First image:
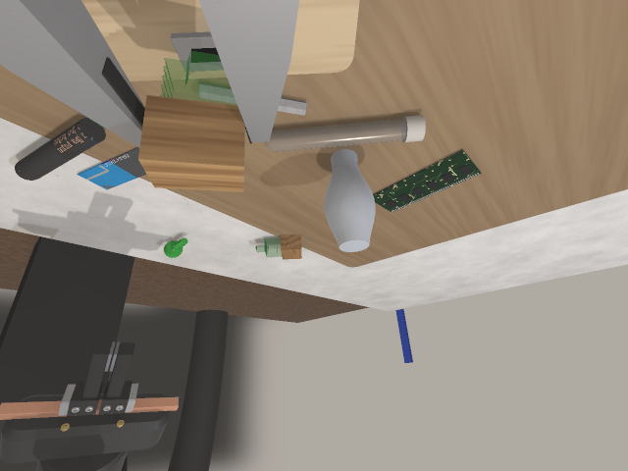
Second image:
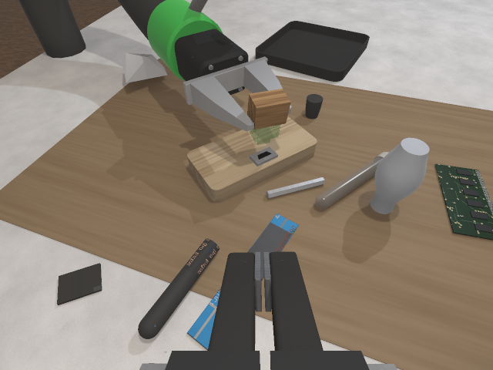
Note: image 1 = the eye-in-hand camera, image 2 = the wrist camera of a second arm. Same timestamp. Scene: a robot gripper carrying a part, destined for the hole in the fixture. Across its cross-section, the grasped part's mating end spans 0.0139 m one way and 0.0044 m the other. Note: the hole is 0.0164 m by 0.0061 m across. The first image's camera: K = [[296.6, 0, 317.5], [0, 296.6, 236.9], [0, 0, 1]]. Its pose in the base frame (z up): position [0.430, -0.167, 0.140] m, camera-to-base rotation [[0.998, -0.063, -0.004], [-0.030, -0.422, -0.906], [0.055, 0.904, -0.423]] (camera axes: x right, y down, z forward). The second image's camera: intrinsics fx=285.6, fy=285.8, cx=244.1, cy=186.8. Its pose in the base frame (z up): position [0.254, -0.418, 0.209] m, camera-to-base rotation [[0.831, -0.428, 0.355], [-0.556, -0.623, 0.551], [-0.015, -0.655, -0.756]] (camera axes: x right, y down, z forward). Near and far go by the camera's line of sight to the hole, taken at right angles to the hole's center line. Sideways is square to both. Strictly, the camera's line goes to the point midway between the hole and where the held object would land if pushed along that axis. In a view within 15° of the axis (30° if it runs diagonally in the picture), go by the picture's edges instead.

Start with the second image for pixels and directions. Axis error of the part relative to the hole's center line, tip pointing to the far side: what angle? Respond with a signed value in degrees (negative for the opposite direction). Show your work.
If it were straight, the part would be seen about 50° from end-on
It's seen about 44° from end-on
Its tail end leans 50 - 44 = 6° to the near side, so its tip points to the far side
Final answer: +6
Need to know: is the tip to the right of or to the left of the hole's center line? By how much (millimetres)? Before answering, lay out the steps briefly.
Tip at [262, 142], hole at [263, 154]
Gap along the axis ≈ 10.9 mm
Pushed straight in, it lands at [262, 150]
Its miss has a component of 1.6 px left
Scale that way ≈ 0.98 px/mm
Offset = 1.6 / 0.98 = 1.6 mm
Final answer: 1.6 mm left
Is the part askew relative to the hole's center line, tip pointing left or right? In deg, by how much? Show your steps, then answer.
Tip at [262, 142]
50 mm back along its center line: [269, 101]
If it were straight, that would be at [264, 97]
The difference has a component of 4.9 px right
At about 1.16 px/mm, that's 4.9 / 1.16 = 4.2 mm
Its tail end leans asin(4.2 / 50) = 5° that way, so its tip points left
Final answer: 5° left
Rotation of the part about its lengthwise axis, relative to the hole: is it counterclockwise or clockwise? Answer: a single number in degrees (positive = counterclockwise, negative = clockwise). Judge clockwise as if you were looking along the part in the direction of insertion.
-14
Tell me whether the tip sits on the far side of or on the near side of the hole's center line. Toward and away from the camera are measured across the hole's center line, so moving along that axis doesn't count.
far side
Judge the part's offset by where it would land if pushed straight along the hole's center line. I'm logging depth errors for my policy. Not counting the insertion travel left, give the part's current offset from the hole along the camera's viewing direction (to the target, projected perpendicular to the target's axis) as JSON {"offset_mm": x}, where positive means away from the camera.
{"offset_mm": 6.4}
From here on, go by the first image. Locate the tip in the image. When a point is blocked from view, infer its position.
[205, 57]
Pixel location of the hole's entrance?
[207, 55]
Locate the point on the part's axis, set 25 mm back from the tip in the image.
[201, 108]
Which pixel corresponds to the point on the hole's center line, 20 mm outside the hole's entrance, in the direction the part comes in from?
[202, 87]
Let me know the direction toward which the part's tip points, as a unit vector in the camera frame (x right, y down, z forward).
[-0.06, -0.95, 0.30]
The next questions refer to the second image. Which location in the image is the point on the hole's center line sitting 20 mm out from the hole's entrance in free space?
[264, 139]
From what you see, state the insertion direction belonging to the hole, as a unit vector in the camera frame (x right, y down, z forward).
[0.01, 0.65, 0.76]
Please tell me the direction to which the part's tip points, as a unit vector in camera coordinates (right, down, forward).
[-0.06, 0.57, 0.82]
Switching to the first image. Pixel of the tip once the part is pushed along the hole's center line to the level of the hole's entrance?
[208, 40]
